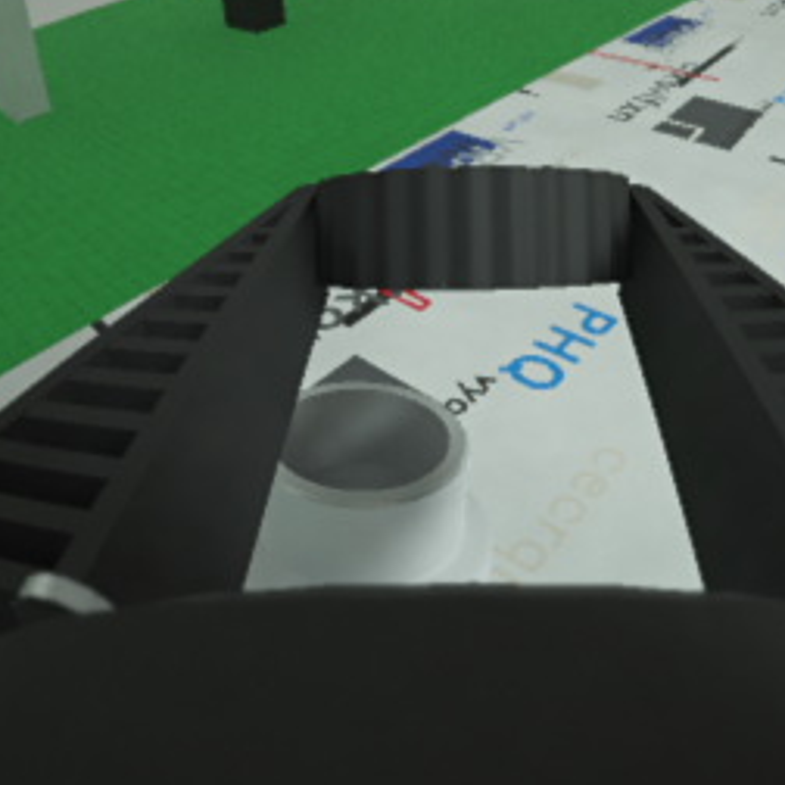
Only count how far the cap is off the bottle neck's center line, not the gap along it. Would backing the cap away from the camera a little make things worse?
No
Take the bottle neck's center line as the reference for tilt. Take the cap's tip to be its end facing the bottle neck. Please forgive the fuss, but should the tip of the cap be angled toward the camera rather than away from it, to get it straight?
No
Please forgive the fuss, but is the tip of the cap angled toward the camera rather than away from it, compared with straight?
Yes
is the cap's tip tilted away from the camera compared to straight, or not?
no
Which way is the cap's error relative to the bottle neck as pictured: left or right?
Right
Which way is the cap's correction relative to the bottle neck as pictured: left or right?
Left
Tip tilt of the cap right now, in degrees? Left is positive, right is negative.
-4°
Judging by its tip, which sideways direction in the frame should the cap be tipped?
Left
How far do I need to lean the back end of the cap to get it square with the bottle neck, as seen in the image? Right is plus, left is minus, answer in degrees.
4°
